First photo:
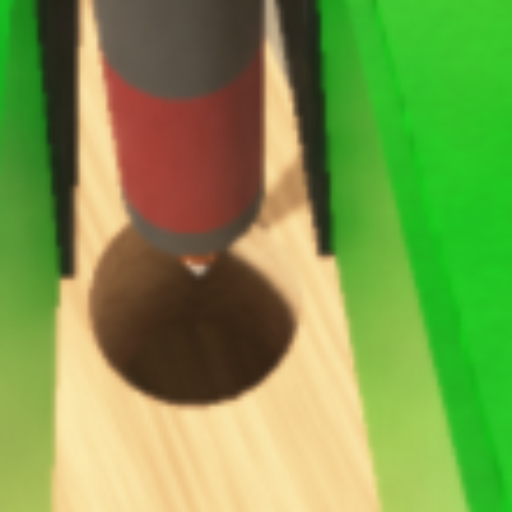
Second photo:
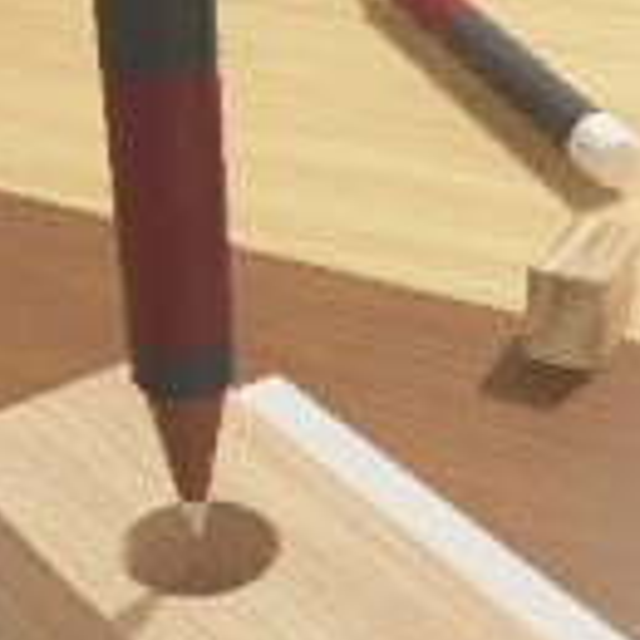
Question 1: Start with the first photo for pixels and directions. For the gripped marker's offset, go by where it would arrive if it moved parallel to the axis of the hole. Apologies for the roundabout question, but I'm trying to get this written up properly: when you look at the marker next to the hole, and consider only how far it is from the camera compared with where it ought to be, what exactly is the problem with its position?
It's too far from the camera
